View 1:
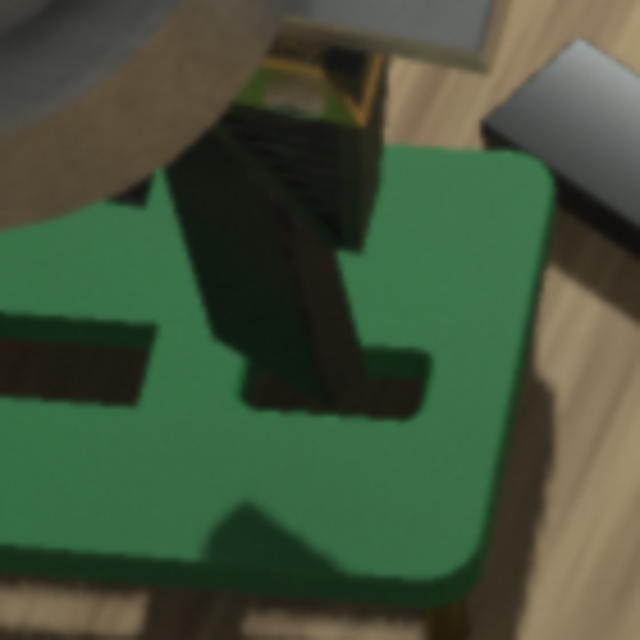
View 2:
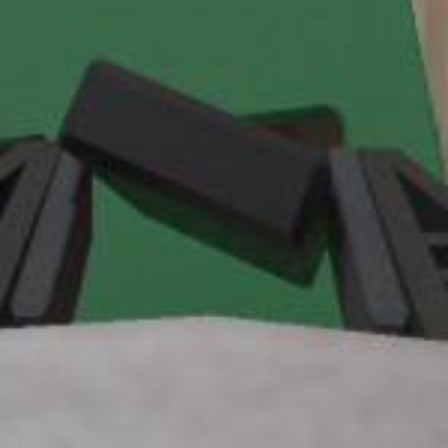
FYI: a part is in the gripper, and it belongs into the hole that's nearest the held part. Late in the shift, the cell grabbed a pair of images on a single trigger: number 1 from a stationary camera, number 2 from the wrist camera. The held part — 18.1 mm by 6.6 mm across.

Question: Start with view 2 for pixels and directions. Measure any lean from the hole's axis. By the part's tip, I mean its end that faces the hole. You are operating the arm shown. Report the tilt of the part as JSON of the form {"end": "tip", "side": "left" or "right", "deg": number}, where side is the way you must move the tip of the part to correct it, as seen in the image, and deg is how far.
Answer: {"end": "tip", "side": "left", "deg": 3}
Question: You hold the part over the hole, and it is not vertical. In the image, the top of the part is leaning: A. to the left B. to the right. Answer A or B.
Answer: A
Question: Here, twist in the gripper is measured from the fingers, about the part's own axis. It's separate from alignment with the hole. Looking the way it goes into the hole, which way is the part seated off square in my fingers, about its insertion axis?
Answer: Clockwise
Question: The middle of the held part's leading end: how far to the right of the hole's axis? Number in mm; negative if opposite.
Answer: -1.5
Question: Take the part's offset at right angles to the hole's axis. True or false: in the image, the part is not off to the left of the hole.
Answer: False
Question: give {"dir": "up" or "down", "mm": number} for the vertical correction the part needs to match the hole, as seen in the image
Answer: {"dir": "up", "mm": 6.3}
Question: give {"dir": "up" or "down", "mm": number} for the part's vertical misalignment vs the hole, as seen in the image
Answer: {"dir": "down", "mm": 6.3}
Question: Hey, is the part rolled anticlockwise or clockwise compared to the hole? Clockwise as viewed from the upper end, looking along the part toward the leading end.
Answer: clockwise
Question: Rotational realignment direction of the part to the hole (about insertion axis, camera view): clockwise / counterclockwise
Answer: counterclockwise
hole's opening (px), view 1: (334, 379)
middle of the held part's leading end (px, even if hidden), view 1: (290, 358)
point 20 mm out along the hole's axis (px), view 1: (312, 267)
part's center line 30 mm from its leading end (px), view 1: (241, 181)
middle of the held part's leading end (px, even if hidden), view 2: (235, 218)
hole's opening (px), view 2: (250, 165)
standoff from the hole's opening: 11.6 mm
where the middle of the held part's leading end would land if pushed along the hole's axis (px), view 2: (236, 229)
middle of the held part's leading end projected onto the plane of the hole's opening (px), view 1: (304, 422)
